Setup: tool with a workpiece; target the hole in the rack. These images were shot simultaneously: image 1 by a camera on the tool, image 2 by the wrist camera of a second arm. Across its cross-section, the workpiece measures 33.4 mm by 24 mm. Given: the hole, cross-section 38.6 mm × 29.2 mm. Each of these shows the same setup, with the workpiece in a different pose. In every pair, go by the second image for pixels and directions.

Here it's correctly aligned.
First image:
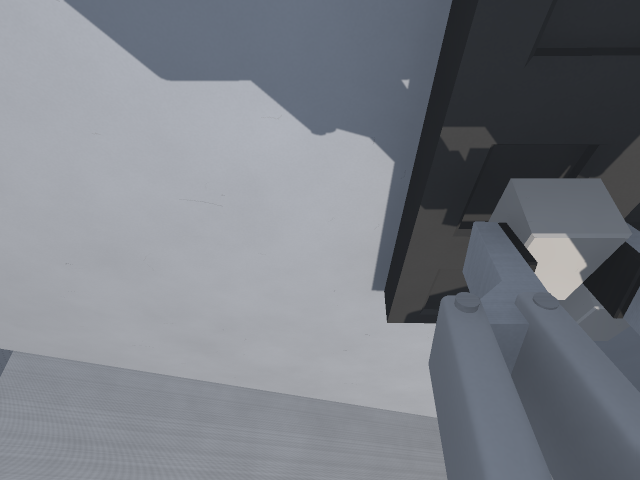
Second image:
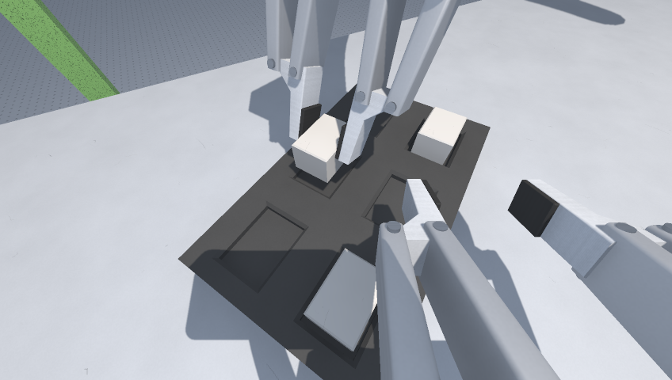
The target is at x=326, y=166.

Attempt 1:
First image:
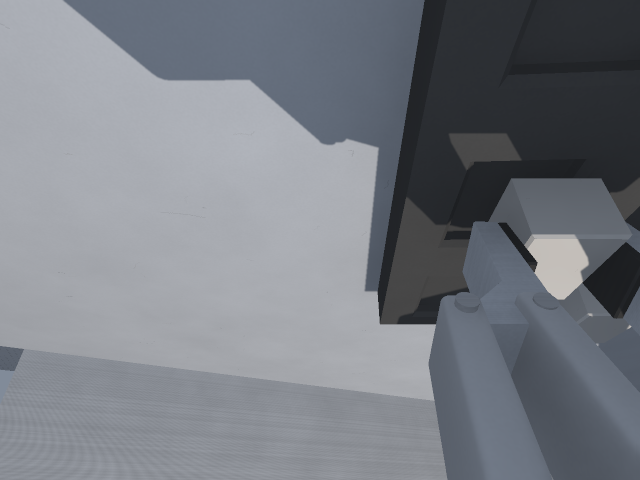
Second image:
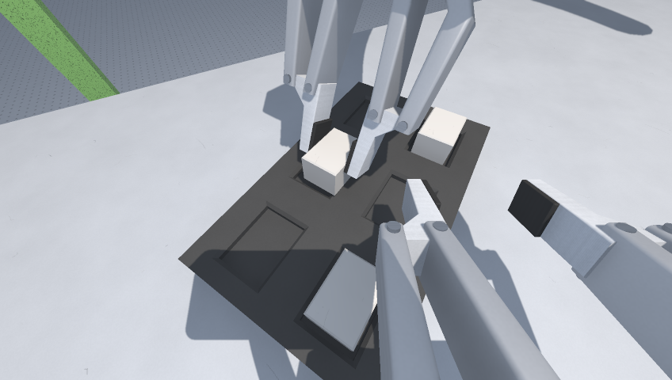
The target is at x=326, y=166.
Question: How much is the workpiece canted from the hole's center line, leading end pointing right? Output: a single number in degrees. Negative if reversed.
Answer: -1

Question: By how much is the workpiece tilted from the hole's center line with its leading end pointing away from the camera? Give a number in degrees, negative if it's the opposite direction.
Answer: -2

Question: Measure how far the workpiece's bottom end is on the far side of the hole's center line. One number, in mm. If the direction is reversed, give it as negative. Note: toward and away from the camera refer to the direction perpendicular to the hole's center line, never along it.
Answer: -5.5

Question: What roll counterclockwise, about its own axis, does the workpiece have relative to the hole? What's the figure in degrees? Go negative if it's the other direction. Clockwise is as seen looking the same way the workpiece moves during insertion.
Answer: -2

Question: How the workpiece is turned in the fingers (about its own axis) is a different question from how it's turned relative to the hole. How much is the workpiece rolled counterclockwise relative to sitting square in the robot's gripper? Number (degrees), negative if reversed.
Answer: 0

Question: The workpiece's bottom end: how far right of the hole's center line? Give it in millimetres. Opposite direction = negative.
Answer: 4.9
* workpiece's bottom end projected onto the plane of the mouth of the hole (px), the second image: x=334, y=172

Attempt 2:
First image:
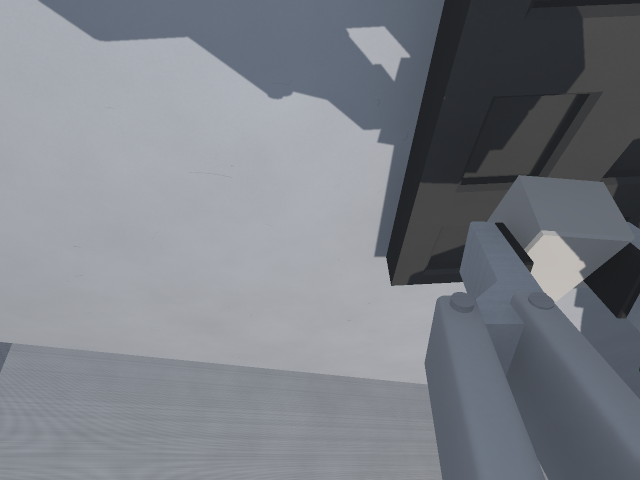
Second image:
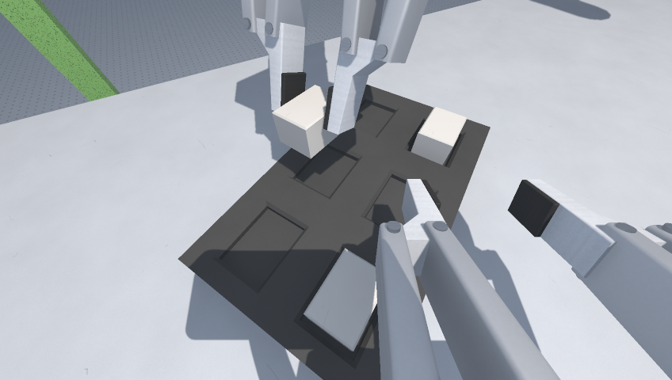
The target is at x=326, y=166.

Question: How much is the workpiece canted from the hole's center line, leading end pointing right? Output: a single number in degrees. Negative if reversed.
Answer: 2

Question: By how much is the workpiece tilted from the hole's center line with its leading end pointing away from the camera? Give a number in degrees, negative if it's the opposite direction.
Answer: -4

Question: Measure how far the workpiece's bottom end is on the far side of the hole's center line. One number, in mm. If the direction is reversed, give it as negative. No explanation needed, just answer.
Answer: 1.7

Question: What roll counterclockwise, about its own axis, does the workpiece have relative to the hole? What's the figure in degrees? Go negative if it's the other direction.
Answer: -6

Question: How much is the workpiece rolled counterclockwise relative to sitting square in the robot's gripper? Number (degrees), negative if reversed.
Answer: -6

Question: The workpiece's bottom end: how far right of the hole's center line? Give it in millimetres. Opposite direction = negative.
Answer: -5.8
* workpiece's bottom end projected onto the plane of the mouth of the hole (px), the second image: x=318, y=164

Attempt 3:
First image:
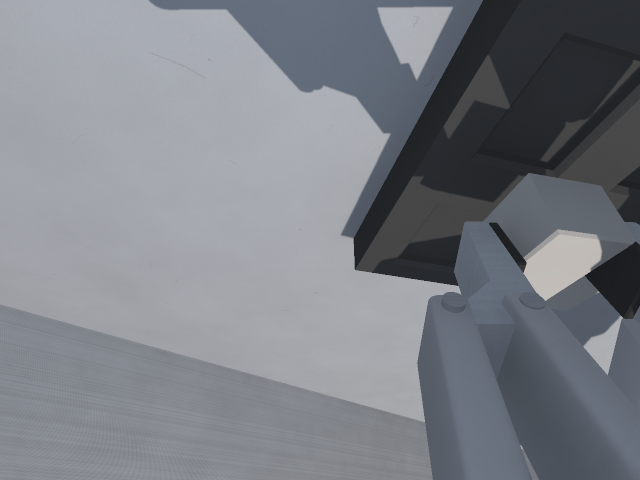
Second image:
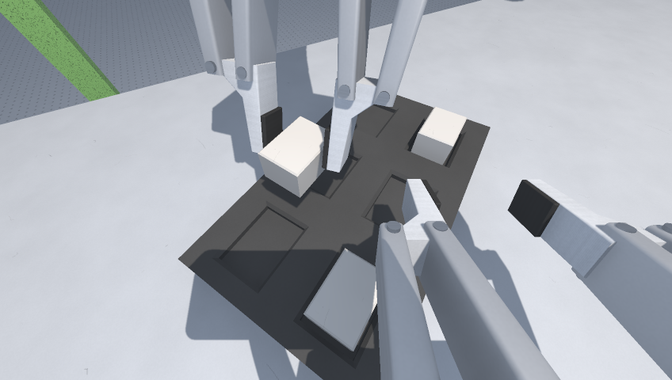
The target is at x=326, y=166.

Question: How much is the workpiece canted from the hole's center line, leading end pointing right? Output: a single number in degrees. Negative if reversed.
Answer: -3

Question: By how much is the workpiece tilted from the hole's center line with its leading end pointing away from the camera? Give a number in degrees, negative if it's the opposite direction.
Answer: 2

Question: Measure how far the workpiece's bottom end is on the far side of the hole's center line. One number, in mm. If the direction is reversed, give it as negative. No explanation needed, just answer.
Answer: -15.5

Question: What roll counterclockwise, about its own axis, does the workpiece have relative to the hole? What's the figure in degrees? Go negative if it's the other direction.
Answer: 0

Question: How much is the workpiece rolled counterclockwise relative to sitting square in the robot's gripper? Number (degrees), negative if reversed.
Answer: -16

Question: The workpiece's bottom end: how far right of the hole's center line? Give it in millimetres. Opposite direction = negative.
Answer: -15.8
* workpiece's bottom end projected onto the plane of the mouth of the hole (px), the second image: x=305, y=187
